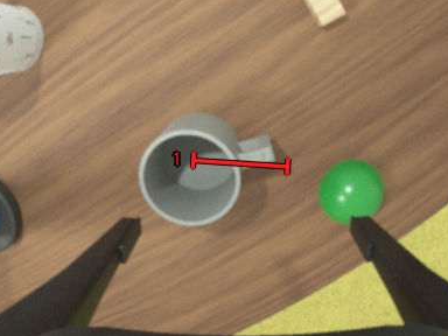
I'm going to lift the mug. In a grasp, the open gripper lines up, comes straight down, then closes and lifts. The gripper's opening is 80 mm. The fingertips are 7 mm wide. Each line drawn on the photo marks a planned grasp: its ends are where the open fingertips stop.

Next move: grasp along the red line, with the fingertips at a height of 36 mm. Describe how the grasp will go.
It's held firmly, and lifts cleanly.
